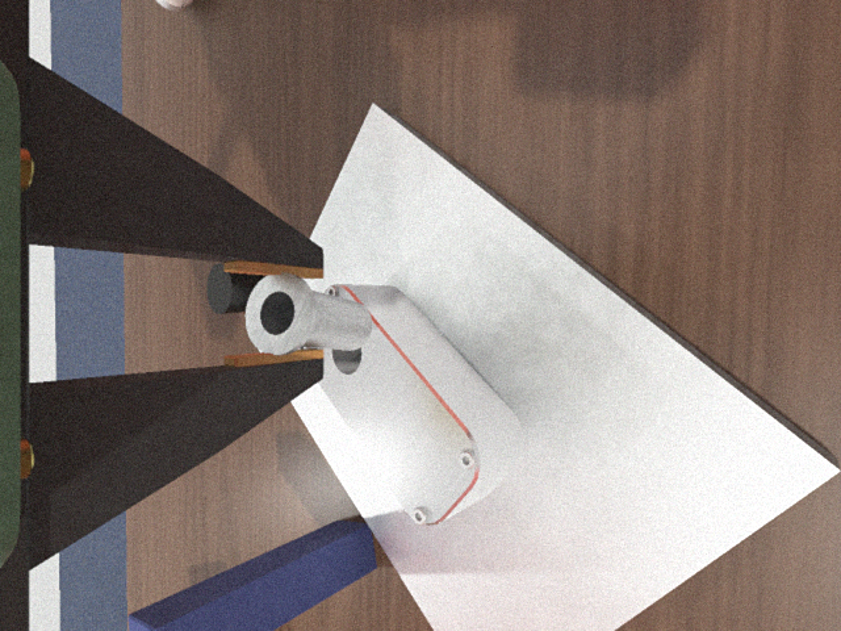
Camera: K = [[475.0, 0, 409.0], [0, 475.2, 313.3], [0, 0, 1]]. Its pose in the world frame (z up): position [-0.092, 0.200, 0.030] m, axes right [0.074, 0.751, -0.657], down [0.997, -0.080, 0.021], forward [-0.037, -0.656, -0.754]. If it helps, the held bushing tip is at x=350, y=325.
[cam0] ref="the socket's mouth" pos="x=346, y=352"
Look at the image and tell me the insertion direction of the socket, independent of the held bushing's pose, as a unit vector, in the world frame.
[0.00, 0.00, -1.00]
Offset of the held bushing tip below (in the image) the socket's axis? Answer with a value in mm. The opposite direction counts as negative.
-8.2
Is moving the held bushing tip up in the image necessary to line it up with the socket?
no
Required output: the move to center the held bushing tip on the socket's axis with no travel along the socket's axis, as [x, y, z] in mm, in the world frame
[8.4, -14.9, 0.0]
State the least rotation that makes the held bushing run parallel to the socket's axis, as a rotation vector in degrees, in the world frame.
[16, 7, 0]
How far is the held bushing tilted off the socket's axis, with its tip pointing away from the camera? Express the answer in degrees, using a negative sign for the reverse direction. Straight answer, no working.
+16
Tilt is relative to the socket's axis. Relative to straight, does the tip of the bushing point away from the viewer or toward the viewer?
away
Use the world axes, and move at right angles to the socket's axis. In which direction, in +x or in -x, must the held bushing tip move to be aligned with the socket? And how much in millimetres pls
+x, 8.4 mm
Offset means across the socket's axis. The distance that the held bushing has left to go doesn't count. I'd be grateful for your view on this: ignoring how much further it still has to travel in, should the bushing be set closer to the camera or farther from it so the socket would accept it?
farther
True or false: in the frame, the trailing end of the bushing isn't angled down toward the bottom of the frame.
True
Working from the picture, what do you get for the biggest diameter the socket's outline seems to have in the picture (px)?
45 px
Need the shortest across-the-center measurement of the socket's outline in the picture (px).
29 px
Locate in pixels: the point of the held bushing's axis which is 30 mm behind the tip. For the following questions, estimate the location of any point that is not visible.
x=283, y=314
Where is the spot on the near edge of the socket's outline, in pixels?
x=361, y=351
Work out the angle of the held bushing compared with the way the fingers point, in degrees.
11 degrees
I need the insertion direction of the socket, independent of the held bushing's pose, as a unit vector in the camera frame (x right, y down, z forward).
[0.66, -0.02, 0.75]
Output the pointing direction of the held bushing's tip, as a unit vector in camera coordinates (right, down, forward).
[0.43, 0.12, 0.90]
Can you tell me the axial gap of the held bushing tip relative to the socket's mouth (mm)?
10.6 mm
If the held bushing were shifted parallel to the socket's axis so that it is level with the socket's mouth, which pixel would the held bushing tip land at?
x=375, y=324
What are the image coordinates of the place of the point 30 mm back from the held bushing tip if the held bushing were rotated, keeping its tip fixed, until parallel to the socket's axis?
x=261, y=330
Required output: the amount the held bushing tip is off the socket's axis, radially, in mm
17.1 mm
